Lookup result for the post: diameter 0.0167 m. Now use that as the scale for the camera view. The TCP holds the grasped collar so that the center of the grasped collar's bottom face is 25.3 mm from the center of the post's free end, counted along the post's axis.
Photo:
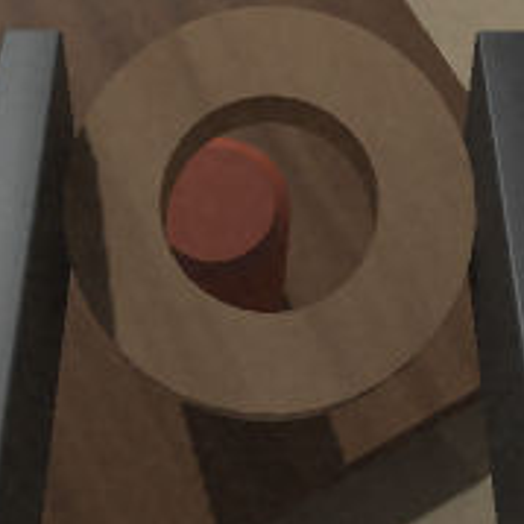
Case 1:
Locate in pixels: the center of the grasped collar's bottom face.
(268, 223)

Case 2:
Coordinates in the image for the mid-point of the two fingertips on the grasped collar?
(269, 111)

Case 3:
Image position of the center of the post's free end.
(214, 203)

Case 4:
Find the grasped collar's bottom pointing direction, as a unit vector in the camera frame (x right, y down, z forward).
[-0.01, 0.30, 0.95]

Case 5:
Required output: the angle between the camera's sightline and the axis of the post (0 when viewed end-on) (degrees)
20°

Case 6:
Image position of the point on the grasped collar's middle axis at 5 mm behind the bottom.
(269, 212)

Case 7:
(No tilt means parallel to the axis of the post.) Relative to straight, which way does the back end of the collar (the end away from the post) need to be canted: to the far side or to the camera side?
Far side

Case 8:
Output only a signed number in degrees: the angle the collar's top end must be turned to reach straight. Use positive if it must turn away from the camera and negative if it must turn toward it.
9

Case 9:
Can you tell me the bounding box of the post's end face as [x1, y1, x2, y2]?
[153, 146, 274, 261]

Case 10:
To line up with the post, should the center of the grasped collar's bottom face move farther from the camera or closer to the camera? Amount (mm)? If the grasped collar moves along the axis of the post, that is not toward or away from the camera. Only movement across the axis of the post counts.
farther, 11 mm

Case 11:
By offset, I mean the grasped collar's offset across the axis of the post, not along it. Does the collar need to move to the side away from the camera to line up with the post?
Yes

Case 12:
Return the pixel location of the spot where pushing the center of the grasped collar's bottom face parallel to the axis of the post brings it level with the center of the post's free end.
(264, 303)
